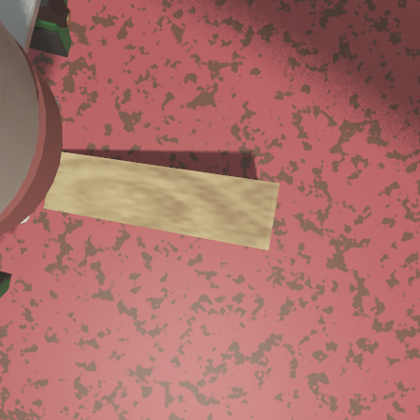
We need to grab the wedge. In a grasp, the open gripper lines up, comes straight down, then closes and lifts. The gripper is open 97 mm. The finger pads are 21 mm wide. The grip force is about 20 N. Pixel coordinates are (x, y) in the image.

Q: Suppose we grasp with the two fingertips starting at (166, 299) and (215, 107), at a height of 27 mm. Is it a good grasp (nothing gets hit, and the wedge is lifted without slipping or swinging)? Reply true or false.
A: true
